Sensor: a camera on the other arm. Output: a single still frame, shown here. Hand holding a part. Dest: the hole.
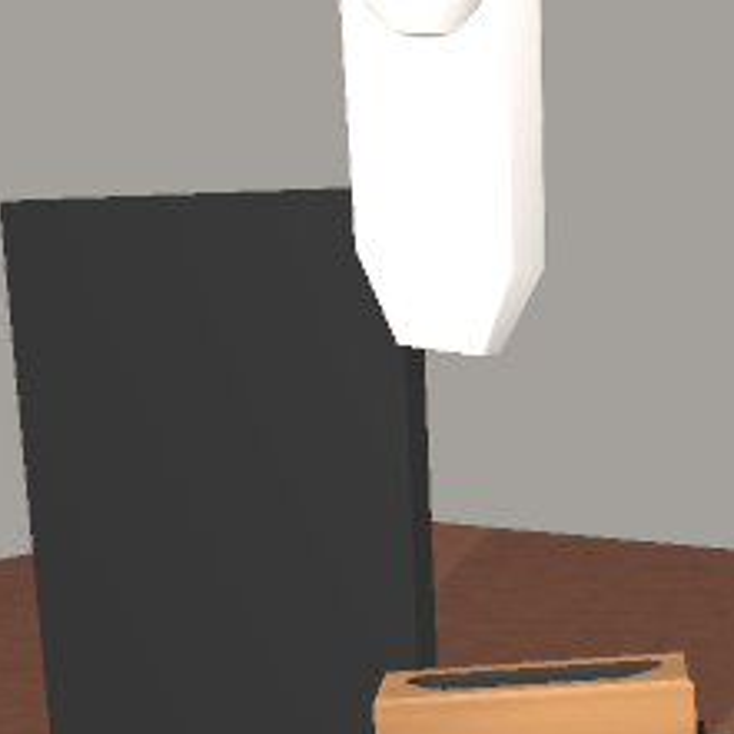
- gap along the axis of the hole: 0.0261 m
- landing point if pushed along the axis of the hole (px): [471, 674]
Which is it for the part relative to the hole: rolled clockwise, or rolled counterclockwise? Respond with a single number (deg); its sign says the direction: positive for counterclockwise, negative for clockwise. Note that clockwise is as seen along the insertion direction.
-30
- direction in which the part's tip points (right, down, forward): [0.04, 0.89, 0.45]
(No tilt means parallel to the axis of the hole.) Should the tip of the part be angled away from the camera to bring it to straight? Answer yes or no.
no
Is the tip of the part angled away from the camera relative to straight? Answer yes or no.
yes
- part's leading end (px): [444, 347]
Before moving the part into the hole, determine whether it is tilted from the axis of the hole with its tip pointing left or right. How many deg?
left, 2 degrees
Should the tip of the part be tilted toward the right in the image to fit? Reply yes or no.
yes
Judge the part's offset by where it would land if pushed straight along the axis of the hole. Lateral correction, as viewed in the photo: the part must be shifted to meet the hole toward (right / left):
Right
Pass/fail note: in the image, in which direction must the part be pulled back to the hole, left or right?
Right
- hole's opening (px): [533, 675]
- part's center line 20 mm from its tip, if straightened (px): [421, 76]
